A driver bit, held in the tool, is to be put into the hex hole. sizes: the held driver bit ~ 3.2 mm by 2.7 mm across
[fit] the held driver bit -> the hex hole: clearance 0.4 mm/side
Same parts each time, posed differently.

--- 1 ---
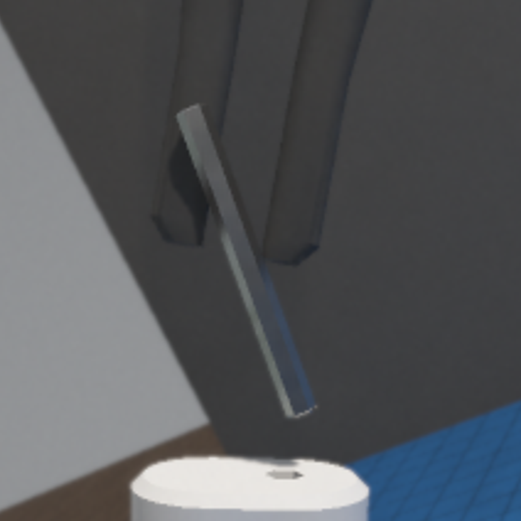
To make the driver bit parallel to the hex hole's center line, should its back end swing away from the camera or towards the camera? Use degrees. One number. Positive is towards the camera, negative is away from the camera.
0

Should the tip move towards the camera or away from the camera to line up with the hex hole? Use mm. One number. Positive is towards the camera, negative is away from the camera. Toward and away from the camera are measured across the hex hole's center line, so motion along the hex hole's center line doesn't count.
2.4
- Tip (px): [301, 412]

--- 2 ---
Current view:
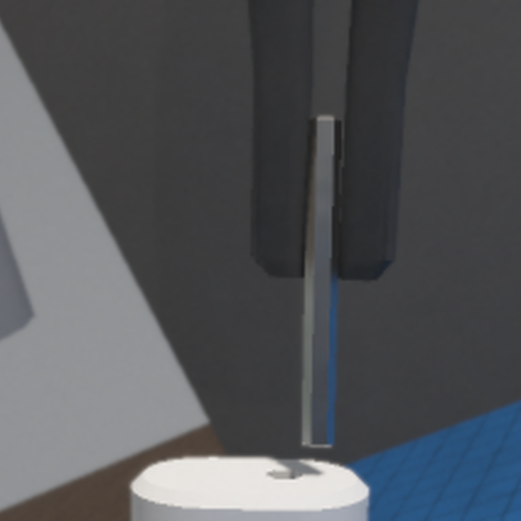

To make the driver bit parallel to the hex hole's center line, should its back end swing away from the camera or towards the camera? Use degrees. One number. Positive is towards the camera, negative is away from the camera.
4
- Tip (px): [317, 445]

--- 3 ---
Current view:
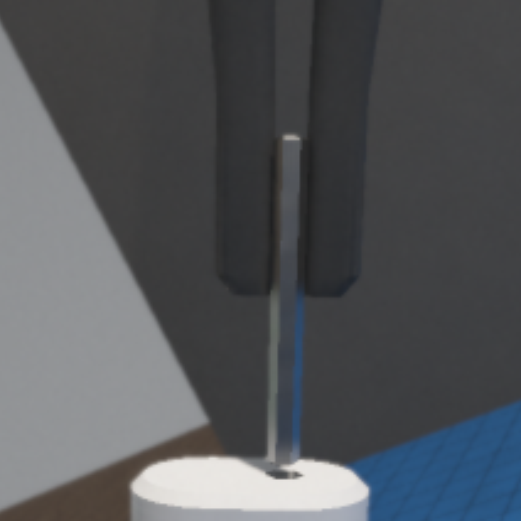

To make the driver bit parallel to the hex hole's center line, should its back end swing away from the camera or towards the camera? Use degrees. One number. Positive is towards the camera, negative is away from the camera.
0

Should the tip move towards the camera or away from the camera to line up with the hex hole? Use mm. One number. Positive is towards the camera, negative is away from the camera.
0.0
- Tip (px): [283, 462]
